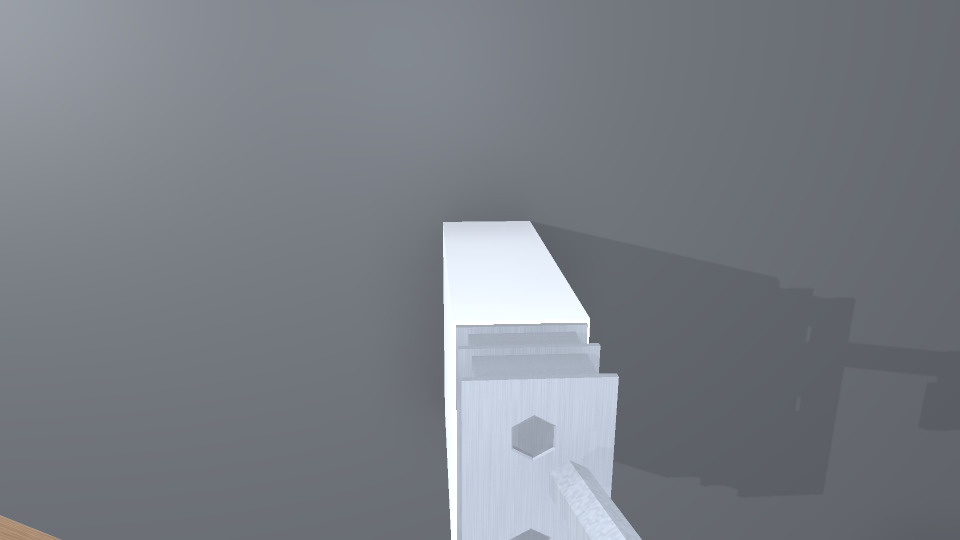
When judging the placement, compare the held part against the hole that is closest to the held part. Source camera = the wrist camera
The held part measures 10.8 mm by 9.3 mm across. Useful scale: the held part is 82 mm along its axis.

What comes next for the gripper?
Swing the held part's back end 8 degrees left and 5 degrees farther from the camera, pivoting on its tip. Move the held part 4.8 mm left and 7.8 mm closer to the camera. Then slide it straight in.
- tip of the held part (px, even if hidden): (567, 479)
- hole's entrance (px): (533, 438)
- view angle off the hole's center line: 31 degrees
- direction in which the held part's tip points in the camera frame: [-0.18, -0.16, 0.97]

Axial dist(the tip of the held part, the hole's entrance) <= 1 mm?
no
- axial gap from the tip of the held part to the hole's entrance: 8.9 mm
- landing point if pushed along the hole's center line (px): (560, 459)
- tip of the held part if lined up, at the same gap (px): (539, 458)
